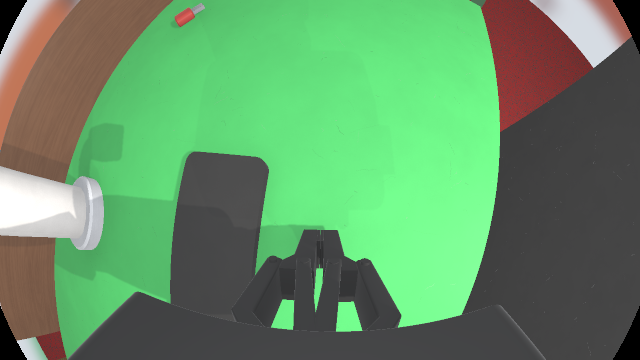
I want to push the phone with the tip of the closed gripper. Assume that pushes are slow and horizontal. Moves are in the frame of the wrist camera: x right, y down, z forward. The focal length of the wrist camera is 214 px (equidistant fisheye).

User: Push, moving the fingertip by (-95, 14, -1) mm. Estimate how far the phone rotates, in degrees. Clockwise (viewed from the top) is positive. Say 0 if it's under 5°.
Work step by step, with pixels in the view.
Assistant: The push goes from (320, 243) to (197, 253).
In the view, it goes mostly left.
The center of mass is at (210, 251).
The push's line passes through the center of mass.
Pushing left, through the center of mass, slides it with almost no turn.
Answer: 0

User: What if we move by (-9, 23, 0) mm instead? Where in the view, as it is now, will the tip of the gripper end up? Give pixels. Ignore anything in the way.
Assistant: (308, 273)
